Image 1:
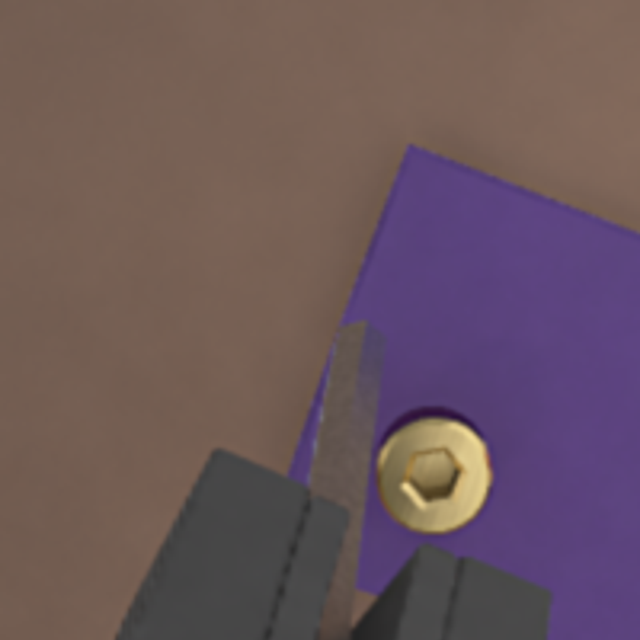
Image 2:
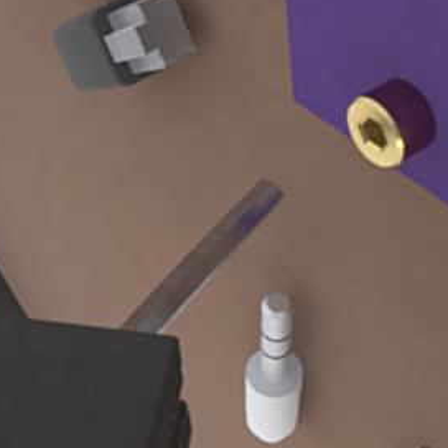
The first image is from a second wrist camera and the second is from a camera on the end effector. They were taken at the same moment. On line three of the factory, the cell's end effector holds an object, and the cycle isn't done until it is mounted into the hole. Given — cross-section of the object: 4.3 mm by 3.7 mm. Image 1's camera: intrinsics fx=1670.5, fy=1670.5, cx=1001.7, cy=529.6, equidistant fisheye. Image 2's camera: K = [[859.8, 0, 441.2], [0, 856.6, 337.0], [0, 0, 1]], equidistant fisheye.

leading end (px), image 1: (360, 343)
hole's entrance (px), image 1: (434, 478)
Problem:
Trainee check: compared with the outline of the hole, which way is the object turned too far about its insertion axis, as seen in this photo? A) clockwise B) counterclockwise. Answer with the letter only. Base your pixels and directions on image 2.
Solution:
B
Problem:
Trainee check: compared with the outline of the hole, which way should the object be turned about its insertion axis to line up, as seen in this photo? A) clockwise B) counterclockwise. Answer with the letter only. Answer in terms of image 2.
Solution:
A
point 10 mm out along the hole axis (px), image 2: (308, 173)
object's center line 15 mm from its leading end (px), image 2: (202, 263)
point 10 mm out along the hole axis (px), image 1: (439, 509)
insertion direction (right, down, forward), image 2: [0.69, -0.56, 0.46]
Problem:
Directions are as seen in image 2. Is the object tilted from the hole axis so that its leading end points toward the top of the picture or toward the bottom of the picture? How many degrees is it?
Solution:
11.3° up
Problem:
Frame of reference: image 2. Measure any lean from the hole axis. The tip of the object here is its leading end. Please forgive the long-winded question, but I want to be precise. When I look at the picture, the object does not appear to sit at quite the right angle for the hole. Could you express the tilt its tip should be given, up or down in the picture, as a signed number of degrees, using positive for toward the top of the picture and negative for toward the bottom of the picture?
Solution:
-11.3°
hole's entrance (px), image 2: (372, 134)
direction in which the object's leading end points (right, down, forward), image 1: [-0.26, -0.53, 0.81]
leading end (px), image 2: (271, 190)
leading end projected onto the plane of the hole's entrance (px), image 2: (323, 158)
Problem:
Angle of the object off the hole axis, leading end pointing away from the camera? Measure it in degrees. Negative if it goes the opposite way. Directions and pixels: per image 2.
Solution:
13.3
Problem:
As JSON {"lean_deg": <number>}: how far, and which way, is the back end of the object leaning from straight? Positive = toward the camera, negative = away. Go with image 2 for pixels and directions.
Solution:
{"lean_deg": 13.3}
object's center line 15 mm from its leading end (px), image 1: (343, 442)
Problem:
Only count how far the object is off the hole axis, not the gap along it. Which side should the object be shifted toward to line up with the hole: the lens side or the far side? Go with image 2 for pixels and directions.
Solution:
the lens side
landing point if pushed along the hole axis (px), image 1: (361, 325)
